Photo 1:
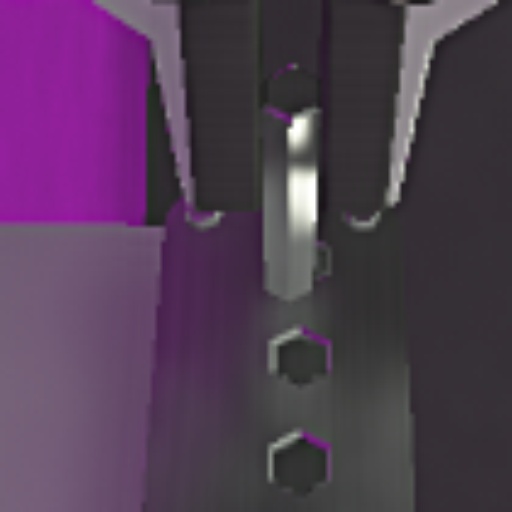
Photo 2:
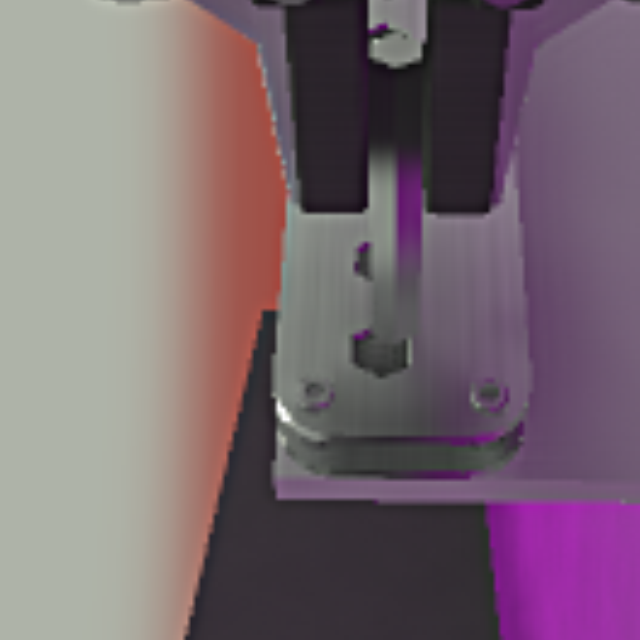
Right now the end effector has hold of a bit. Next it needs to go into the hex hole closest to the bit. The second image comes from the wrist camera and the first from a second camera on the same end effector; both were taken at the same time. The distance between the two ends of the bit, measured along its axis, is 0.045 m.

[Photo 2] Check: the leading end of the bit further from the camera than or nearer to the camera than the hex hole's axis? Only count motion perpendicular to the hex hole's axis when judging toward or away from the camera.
further

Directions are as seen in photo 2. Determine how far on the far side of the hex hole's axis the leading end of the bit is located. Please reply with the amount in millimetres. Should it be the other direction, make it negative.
3

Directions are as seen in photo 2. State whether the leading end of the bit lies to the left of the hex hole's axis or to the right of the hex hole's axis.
right

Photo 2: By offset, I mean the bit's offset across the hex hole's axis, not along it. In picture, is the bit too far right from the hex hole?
Yes

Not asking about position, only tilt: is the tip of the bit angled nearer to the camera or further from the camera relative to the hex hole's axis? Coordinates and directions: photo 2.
nearer

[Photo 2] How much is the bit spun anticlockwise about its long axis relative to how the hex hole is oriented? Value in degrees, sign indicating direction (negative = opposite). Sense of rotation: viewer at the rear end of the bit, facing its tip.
0
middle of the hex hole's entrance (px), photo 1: (301, 259)
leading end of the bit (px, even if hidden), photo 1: (288, 279)
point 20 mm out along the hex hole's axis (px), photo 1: (303, 170)
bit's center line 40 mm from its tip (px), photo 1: (291, 116)
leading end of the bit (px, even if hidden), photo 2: (395, 326)
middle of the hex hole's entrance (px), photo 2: (382, 349)
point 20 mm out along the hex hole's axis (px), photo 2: (381, 254)
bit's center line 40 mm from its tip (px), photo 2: (396, 84)
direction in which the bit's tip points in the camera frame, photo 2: [0.00, 0.72, 0.69]
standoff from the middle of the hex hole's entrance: 1 mm
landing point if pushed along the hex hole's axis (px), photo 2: (395, 328)
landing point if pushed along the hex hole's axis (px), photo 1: (288, 281)
